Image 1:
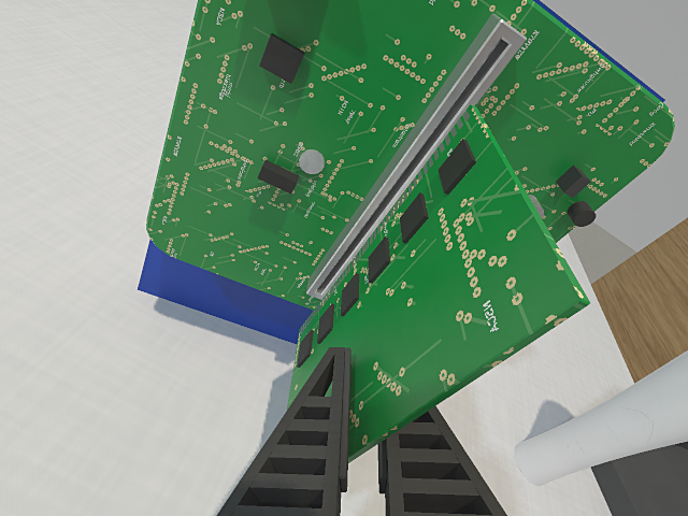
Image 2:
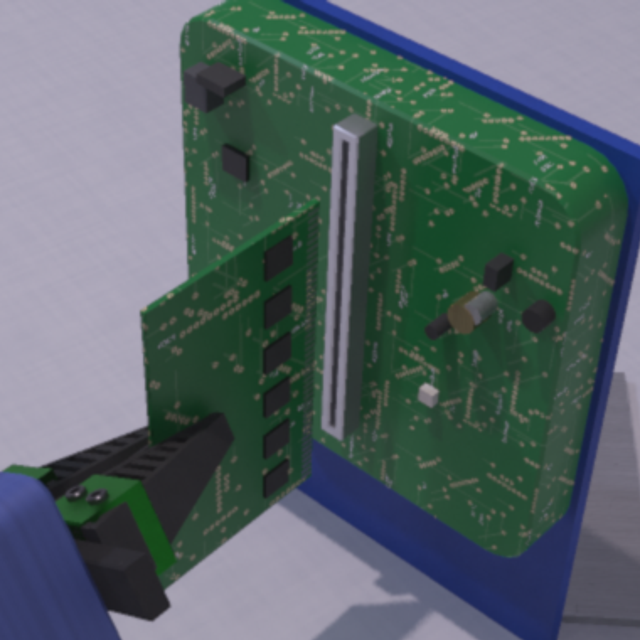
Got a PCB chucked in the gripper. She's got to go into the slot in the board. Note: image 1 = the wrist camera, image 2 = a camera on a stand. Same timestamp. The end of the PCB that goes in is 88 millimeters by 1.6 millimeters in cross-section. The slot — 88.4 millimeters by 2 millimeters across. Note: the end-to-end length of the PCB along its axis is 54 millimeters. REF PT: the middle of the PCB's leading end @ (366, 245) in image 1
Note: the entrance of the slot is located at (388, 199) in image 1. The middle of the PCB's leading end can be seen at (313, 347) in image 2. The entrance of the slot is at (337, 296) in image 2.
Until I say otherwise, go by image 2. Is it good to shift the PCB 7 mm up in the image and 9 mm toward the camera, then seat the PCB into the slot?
Yes. It's already straight, so go ahead.

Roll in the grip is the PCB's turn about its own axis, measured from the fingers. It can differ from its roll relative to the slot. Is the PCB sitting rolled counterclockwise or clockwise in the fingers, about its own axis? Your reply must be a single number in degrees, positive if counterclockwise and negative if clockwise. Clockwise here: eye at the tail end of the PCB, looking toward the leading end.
-30
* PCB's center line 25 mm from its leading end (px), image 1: (366, 315)
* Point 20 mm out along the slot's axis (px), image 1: (392, 246)
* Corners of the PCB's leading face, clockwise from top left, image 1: (463, 112), (469, 115), (306, 326), (302, 325)
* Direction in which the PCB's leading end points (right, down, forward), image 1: [0.04, -0.67, 0.74]
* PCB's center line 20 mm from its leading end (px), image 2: (256, 387)
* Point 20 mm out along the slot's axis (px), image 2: (280, 335)
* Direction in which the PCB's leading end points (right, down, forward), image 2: [0.68, -0.50, 0.54]
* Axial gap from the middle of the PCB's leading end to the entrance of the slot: 8 mm
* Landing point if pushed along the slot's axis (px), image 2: (334, 331)
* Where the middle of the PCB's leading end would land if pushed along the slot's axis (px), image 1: (366, 228)

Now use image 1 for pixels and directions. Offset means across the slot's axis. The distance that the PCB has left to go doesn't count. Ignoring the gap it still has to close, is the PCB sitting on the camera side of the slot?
No
